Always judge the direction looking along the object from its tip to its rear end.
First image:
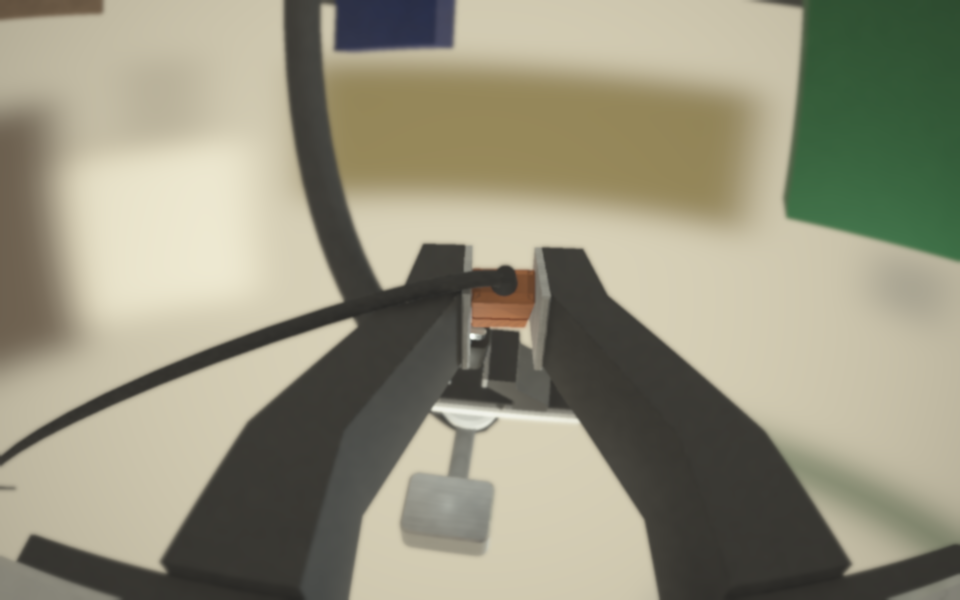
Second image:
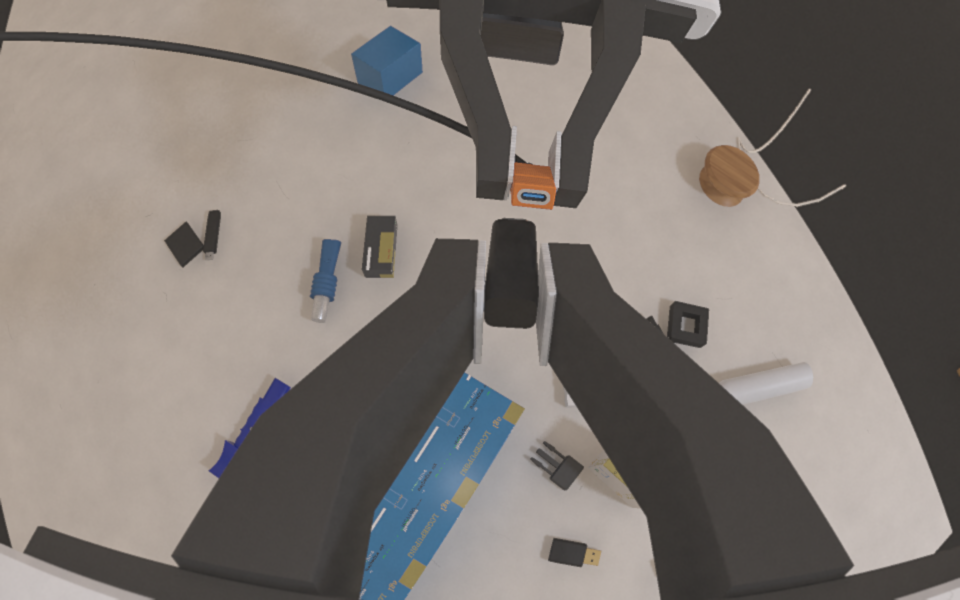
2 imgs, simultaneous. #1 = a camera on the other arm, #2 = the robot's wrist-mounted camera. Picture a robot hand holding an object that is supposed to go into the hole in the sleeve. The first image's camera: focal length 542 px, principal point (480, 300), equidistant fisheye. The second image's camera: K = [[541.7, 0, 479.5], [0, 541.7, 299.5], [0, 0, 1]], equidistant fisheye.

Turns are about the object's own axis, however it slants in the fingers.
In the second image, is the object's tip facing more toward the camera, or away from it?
away
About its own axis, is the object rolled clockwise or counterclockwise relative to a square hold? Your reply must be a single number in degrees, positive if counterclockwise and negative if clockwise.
0.0
